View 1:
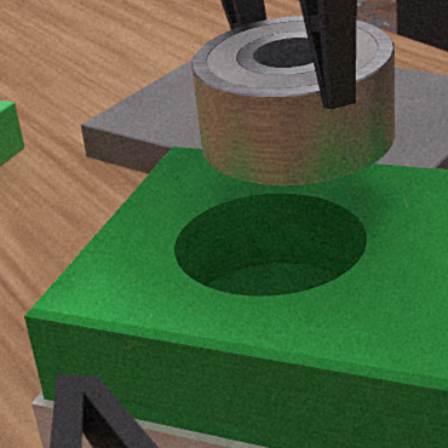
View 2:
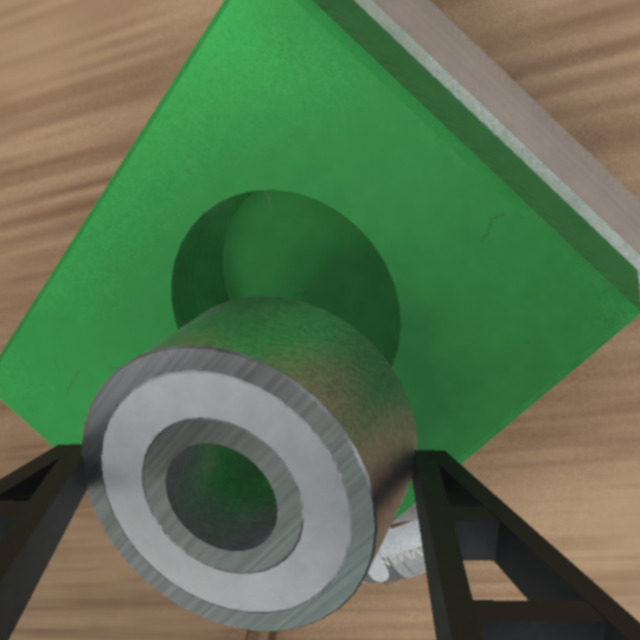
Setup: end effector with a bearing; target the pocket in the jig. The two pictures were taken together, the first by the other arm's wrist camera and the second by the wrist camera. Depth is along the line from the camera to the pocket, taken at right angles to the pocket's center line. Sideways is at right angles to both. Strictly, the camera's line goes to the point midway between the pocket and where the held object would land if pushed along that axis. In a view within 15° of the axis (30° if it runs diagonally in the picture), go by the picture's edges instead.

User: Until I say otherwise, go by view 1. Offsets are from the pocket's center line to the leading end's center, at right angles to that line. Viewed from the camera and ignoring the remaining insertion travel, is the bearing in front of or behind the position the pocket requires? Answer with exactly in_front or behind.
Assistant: behind

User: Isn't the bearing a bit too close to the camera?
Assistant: No

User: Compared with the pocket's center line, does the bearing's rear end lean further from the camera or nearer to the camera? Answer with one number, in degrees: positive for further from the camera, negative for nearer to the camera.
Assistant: -1

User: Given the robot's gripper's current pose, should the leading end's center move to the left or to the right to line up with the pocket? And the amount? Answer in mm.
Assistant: Left, 8 mm

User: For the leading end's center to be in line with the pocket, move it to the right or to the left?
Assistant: Left

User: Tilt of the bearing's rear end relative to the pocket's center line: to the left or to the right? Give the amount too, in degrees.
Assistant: 0 degrees
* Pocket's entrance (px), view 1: (269, 240)
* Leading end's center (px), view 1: (296, 137)
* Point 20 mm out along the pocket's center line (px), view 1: (262, 162)
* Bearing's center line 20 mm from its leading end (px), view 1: (291, 53)
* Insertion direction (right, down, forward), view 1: [0.13, 0.85, 0.51]
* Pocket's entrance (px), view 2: (281, 313)
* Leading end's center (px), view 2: (282, 427)
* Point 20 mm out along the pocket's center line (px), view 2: (230, 356)
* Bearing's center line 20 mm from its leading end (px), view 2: (221, 497)
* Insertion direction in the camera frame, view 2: [0.28, -0.36, 0.89]
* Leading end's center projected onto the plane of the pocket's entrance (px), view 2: (325, 376)
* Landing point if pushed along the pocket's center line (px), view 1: (301, 212)

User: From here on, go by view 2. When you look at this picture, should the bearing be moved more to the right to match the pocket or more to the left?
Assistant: left

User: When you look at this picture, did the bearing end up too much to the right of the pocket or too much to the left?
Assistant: right
